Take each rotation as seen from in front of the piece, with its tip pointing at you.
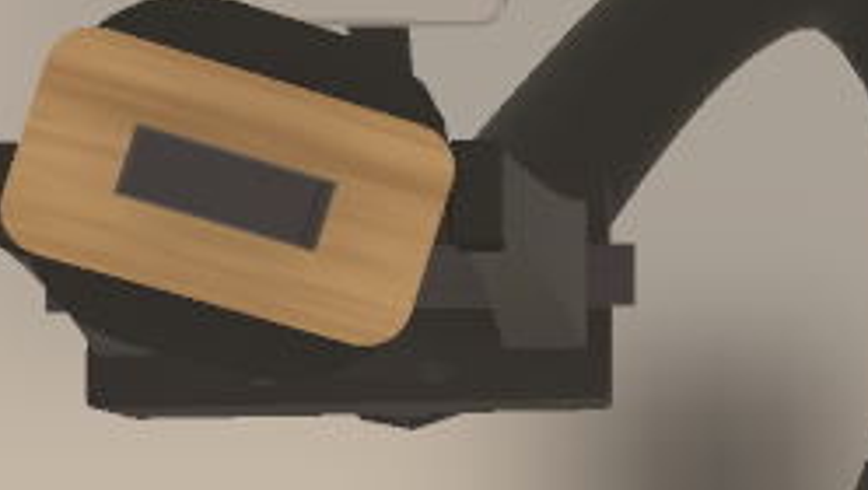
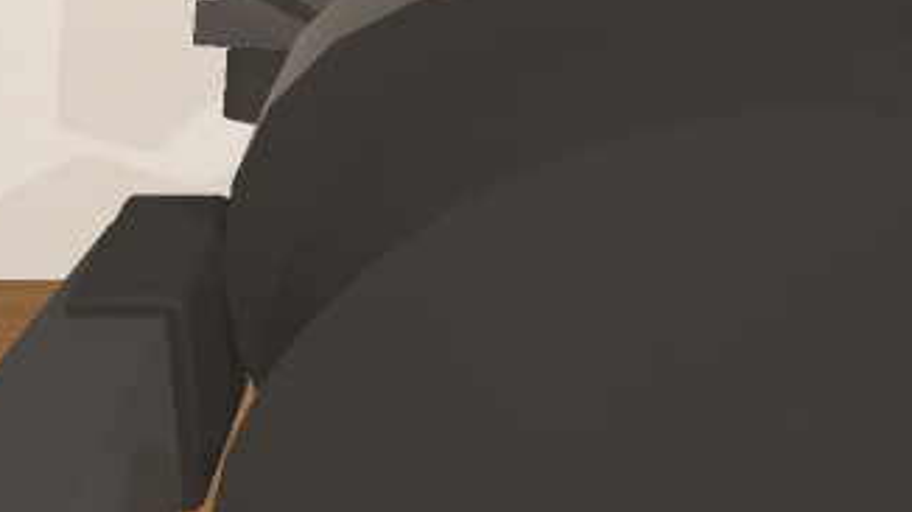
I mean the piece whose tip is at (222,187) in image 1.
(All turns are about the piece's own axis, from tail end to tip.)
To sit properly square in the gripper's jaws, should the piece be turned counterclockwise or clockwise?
Counterclockwise

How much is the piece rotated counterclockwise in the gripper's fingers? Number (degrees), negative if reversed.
-18
